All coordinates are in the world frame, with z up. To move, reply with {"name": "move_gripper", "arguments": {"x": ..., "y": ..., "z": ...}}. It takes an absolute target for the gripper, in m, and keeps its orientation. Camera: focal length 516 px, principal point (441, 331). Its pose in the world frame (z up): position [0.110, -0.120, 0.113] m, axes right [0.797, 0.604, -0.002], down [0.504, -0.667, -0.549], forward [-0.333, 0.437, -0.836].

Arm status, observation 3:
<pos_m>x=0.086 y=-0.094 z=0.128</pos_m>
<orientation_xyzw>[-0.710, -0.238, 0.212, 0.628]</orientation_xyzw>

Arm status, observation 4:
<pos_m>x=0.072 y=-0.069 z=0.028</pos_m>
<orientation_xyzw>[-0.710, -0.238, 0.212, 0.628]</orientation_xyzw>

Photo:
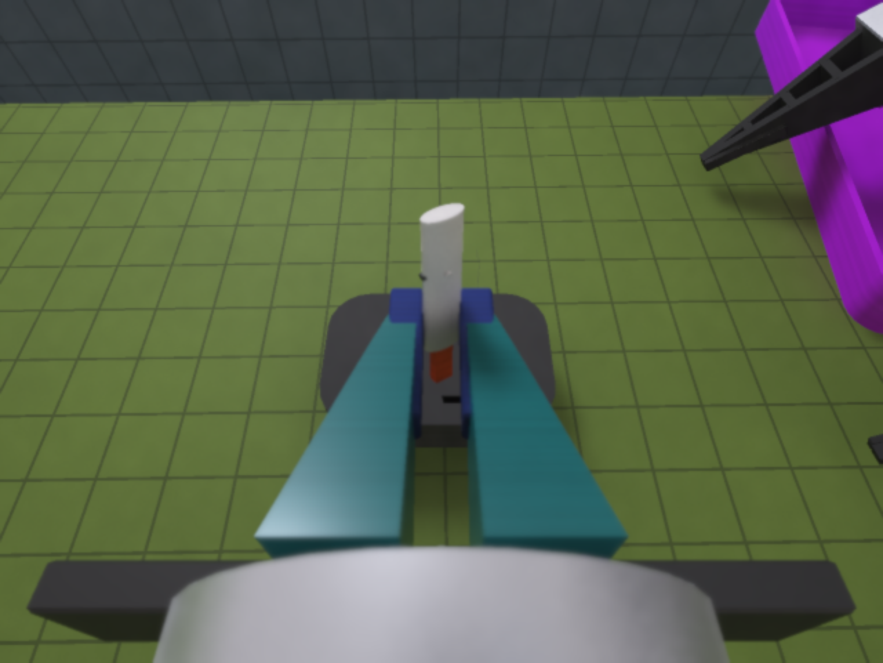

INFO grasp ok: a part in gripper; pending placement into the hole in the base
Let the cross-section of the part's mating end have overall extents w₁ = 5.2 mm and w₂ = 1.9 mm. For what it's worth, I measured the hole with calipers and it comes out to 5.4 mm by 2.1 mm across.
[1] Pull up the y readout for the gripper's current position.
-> -0.069 m

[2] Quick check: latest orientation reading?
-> [-0.710, -0.238, 0.212, 0.628]

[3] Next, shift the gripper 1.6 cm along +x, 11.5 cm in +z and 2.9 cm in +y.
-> {"name": "move_gripper", "arguments": {"x": 0.088, "y": -0.040, "z": 0.143}}
